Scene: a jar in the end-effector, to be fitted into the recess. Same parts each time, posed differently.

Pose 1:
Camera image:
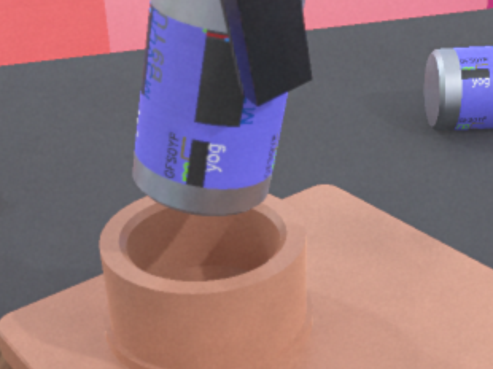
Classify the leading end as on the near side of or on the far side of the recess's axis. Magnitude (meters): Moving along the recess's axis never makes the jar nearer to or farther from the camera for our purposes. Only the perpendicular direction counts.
0.000 m
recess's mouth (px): [202, 233]

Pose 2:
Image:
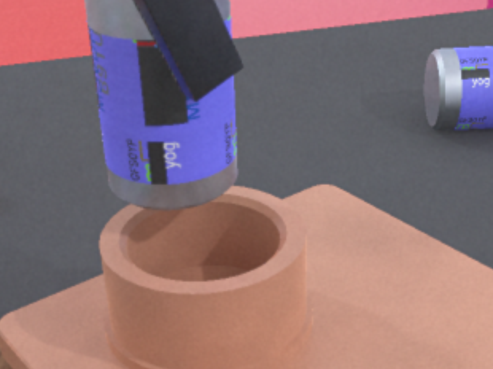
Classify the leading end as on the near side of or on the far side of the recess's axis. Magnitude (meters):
0.014 m to the far side
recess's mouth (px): [202, 233]

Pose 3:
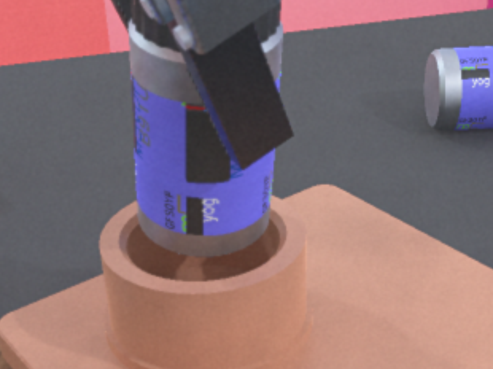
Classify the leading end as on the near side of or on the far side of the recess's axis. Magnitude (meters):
0.004 m to the far side
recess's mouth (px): [202, 233]

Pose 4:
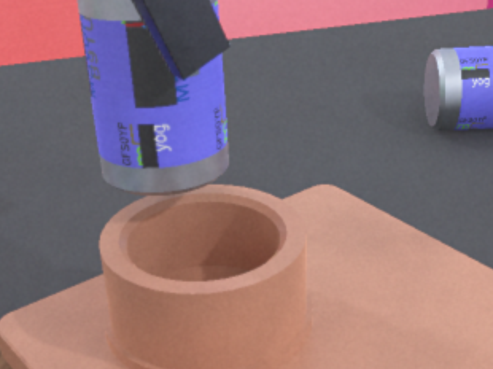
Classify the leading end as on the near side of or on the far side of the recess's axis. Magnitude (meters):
0.019 m to the far side
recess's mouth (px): [202, 233]

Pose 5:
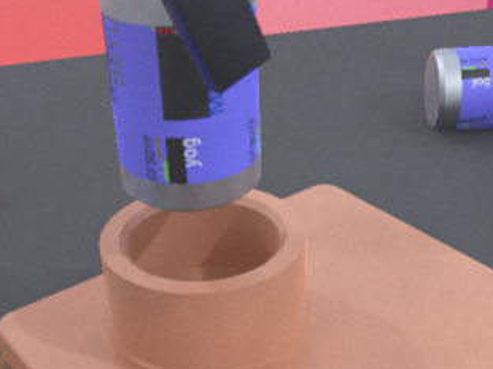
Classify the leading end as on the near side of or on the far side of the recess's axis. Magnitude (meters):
0.002 m to the near side
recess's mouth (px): [202, 233]
